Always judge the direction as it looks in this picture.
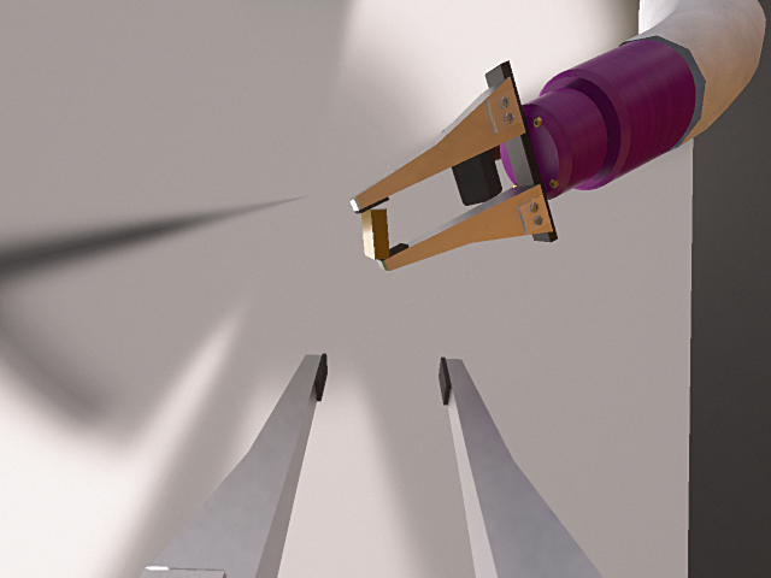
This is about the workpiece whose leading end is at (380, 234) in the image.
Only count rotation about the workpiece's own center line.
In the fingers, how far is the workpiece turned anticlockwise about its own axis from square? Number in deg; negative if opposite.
-20
